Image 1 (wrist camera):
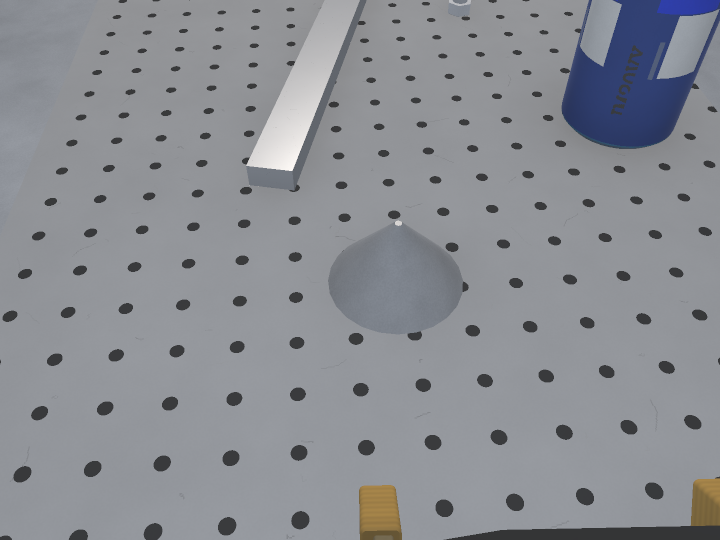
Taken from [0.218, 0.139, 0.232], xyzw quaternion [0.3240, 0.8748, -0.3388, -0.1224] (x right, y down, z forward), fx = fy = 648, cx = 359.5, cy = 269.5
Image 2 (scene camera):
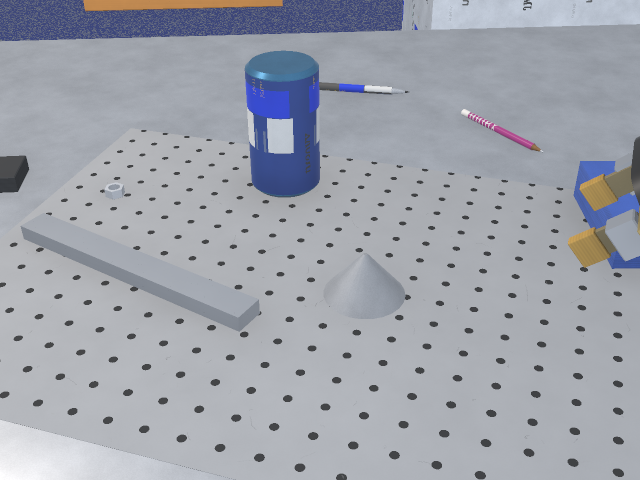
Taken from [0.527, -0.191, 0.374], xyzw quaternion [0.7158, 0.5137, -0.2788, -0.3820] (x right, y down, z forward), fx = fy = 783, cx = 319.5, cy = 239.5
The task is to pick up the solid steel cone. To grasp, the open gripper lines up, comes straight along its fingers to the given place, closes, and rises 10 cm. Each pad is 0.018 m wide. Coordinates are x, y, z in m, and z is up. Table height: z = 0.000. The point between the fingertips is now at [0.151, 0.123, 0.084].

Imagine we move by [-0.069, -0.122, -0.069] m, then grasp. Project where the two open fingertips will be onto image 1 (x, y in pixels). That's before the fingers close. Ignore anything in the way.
[319, 276] and [468, 274]

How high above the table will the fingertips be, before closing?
0.014 m

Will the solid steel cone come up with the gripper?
No

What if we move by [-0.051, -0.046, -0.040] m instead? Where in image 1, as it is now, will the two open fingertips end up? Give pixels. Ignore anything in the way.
[409, 371] and [604, 368]
